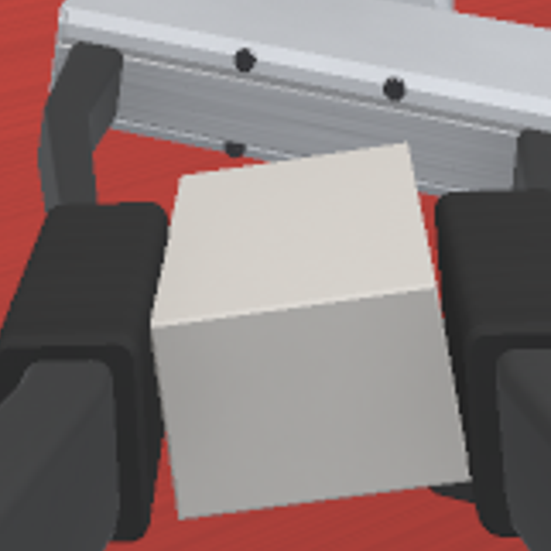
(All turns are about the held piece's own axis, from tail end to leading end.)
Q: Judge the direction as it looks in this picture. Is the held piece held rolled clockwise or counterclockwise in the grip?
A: Counterclockwise
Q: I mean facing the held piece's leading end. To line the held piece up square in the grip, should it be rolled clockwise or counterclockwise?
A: Counterclockwise
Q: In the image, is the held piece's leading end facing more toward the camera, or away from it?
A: Away
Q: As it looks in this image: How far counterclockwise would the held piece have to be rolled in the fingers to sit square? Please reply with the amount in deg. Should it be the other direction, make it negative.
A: -6.0
